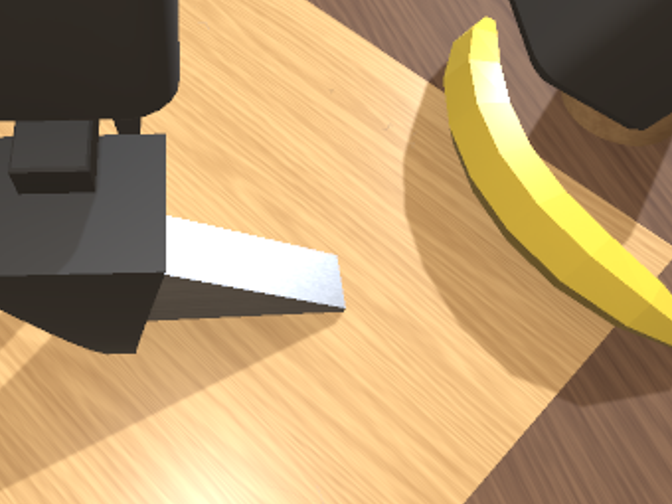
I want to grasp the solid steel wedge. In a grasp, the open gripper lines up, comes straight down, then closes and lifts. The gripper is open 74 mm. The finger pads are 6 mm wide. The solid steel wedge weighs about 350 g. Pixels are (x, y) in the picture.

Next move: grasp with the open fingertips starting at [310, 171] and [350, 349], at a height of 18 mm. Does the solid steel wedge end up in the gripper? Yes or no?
No
